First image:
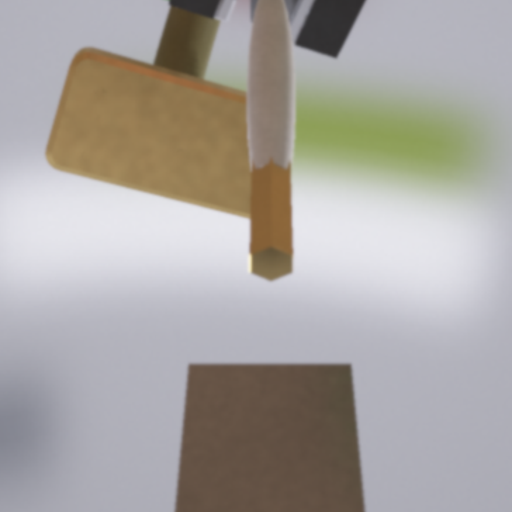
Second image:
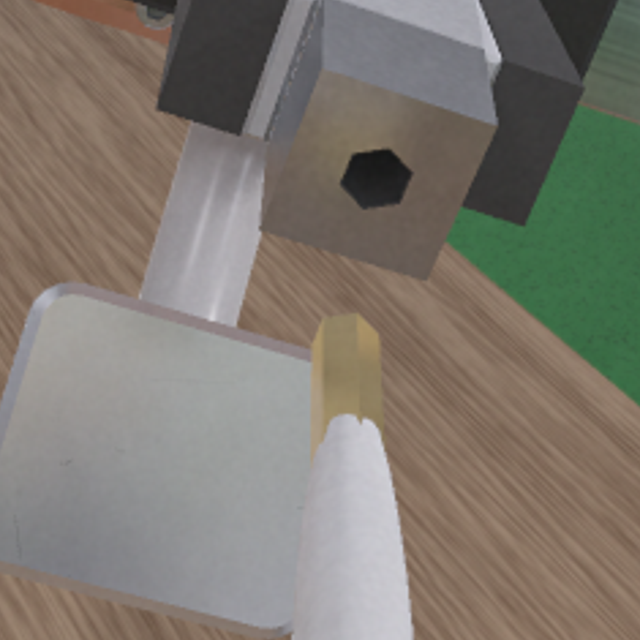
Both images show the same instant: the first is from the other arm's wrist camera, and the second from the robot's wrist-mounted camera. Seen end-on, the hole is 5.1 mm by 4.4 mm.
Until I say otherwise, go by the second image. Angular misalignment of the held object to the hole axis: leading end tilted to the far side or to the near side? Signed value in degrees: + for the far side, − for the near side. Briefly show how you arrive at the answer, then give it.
Leading end at (345, 339)
20 mm back along its center line: (349, 525)
If it were straight, that would be at (344, 535)
The difference has a component of 9.3 px to the near side
At about 13.17 px/mm, that's 9.3 / 13.17 = 0.7 mm
Its back end leans asin(0.7 / 20) = 2° that way, so its leading end points to the far side
=> 2
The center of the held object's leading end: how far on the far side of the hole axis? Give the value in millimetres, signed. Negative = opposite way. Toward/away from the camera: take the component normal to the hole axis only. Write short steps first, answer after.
The second image: leading end at (345, 339), hole at (376, 179)
The first image: leading end at (271, 264), hole at (269, 413)
Let g be the gap along the axis, d the offset away from the second image's camera, and s the offset to the right in the second image
s ≈ -2.3 mm
In the second image it looks 10.9 mm out along the axis: 0.48 g + 0.87 d + 0.02 s = 10.9
In the first image it looks 12.9 mm out along the axis: 0.84 g + 0.51 d - 0.19 s = 12.9
Solving: g = 10.8 mm, d = 6.6 mm
=> 6.6
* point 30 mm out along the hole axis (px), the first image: (269, 181)
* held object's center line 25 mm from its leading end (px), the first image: (271, 109)
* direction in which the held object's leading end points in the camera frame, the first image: [0.00, 0.57, -0.82]
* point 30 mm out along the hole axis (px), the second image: (384, 436)
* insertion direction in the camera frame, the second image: [-0.02, -0.51, 0.86]
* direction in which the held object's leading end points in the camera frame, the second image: [-0.03, -0.48, 0.87]
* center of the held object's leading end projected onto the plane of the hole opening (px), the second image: (345, 256)
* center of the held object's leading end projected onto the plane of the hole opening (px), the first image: (271, 364)
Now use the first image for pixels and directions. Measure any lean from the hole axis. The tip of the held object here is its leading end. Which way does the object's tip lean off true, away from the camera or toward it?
Toward
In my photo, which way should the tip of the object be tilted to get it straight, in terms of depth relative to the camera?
Away from the camera
